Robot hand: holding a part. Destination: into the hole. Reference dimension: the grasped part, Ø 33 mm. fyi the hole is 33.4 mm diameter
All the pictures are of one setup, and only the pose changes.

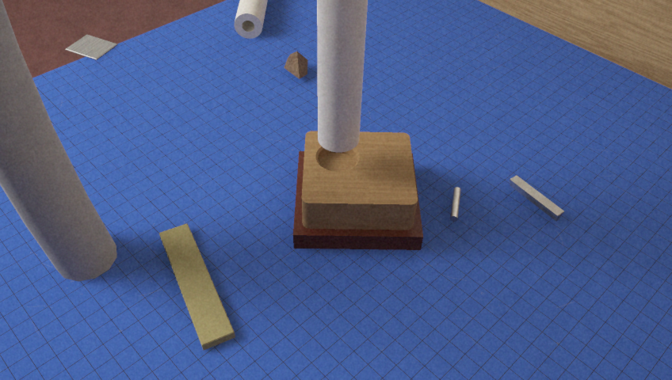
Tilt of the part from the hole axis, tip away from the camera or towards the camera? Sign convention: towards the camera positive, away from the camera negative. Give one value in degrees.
0

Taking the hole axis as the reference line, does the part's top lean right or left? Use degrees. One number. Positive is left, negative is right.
0

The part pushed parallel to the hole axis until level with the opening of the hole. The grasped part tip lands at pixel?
(337,163)

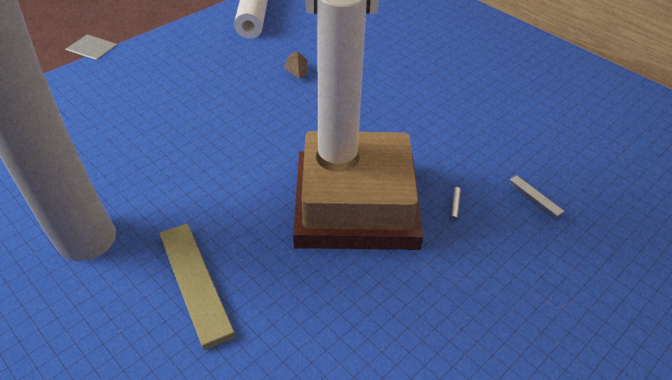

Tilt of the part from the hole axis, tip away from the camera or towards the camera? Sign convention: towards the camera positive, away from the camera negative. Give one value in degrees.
0

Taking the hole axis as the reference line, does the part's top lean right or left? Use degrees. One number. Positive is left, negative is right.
0

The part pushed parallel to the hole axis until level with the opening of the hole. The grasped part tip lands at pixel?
(337,156)

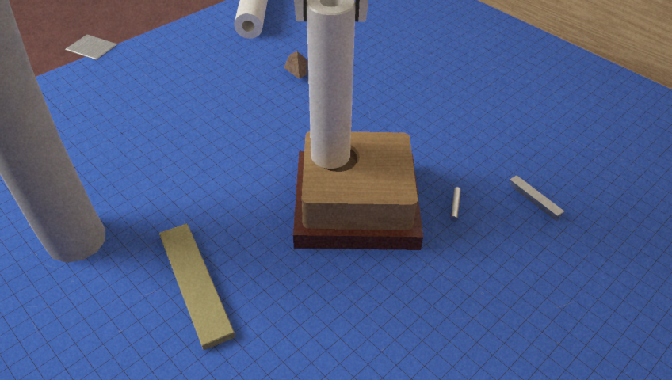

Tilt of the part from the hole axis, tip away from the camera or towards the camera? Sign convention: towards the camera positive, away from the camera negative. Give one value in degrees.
0

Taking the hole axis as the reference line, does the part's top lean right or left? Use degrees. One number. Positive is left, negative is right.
+1

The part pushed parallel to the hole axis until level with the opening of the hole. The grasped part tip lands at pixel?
(330,155)

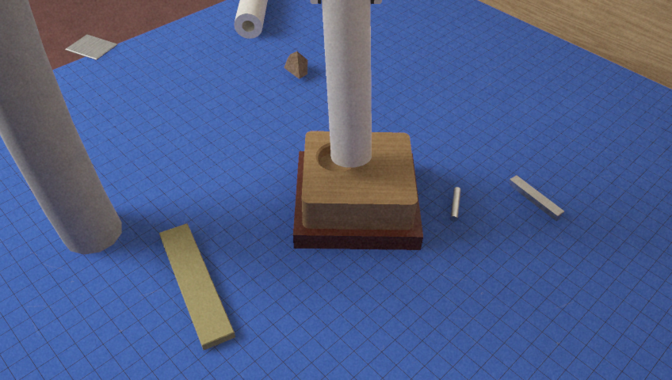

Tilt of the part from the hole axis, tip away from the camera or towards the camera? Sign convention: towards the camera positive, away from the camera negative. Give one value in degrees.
+9

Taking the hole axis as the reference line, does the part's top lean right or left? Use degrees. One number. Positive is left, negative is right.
+4

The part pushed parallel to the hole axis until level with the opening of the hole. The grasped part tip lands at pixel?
(350,167)
